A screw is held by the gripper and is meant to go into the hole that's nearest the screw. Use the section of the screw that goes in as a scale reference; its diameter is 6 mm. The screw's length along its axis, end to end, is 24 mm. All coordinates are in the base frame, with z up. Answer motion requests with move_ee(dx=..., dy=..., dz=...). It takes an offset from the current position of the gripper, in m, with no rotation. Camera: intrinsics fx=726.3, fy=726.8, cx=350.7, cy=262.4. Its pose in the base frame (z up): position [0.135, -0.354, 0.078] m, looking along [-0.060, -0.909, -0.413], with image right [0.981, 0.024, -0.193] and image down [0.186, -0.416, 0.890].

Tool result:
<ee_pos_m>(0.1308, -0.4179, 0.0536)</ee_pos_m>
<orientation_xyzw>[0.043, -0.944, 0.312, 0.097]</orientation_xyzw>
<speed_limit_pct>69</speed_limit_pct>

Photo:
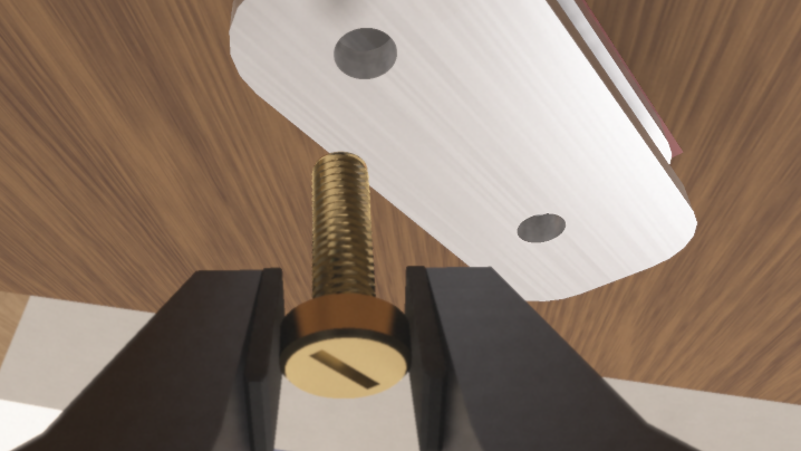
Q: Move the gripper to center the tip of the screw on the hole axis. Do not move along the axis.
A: move_ee(dx=0.0027, dy=0.0035, dz=-0.0012)

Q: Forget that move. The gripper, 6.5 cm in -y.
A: move_ee(dx=0.0000, dy=-0.0650, dz=0.0000)
